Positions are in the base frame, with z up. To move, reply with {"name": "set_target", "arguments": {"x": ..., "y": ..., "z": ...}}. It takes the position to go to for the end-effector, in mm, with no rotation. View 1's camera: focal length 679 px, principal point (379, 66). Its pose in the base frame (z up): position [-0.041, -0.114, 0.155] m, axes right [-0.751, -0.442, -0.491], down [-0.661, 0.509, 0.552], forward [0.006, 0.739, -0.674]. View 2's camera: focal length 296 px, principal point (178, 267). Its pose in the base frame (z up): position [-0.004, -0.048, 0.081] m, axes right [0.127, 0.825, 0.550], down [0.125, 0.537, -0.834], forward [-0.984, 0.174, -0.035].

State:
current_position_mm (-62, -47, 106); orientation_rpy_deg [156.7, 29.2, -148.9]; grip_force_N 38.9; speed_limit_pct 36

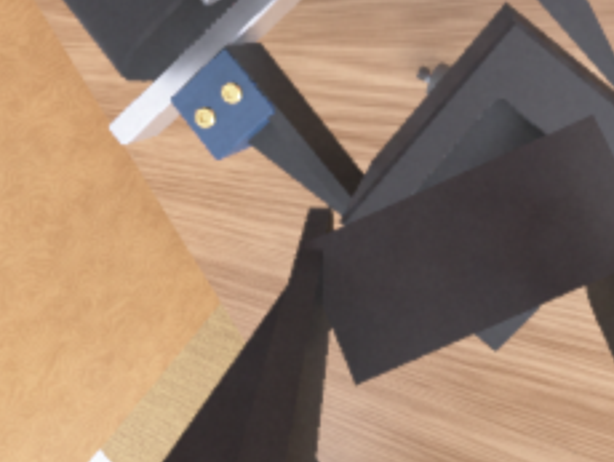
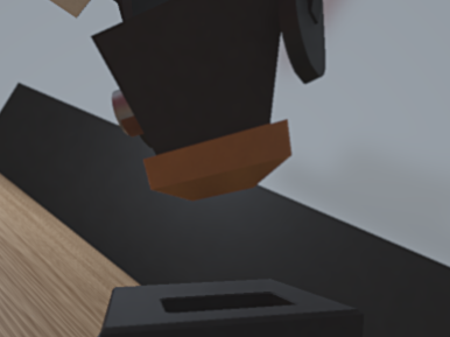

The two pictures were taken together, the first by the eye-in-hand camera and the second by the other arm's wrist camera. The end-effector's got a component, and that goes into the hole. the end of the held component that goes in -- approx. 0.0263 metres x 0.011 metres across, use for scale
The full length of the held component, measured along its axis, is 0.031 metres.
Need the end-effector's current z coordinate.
106

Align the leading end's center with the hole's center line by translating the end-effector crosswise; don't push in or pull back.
{"name": "set_target", "arguments": {"x": -64, "y": -46, "z": 107}}

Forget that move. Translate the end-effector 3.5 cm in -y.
{"name": "set_target", "arguments": {"x": -62, "y": -82, "z": 106}}
